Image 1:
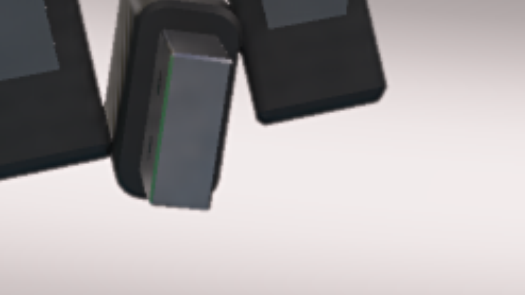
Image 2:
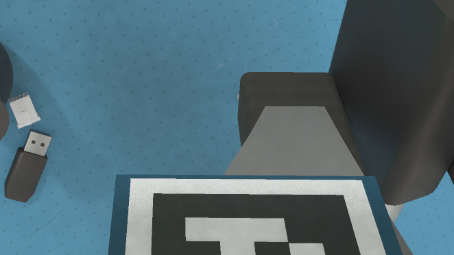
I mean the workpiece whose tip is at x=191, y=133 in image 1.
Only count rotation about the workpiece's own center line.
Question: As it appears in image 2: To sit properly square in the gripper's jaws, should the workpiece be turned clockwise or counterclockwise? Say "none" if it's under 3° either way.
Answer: clockwise

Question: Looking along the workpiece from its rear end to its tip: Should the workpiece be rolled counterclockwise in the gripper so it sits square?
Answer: no
